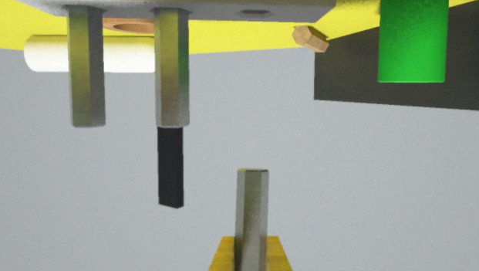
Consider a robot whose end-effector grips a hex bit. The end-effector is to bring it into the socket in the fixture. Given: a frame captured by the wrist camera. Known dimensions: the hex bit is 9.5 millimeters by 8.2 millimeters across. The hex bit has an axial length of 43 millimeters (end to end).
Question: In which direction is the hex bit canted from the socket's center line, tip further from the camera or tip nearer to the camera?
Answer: Further
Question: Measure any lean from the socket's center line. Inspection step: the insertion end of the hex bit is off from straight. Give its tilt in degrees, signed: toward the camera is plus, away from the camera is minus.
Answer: -8°
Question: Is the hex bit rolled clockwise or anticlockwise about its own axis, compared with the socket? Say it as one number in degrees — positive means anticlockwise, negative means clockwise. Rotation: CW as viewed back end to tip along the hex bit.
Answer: 3
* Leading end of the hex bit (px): [253, 169]
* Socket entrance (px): [254, 14]
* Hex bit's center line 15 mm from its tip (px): [251, 220]
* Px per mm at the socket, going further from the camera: 0.7
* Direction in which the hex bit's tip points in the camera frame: [0.03, -1.00, 0.06]
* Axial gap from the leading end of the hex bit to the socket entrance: 44.7 mm
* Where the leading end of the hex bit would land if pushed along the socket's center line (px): [254, 15]
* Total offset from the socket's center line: 1.5 mm
